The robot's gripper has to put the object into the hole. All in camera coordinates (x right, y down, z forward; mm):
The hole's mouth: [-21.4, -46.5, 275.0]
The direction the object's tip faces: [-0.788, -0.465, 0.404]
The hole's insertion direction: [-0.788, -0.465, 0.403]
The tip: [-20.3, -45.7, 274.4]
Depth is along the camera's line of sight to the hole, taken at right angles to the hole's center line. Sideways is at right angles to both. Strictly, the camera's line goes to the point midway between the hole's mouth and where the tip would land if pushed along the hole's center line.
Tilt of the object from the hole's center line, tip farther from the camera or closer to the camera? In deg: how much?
0°
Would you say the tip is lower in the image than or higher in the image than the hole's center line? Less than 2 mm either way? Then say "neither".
neither
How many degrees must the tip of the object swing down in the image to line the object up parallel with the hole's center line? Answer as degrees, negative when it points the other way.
0
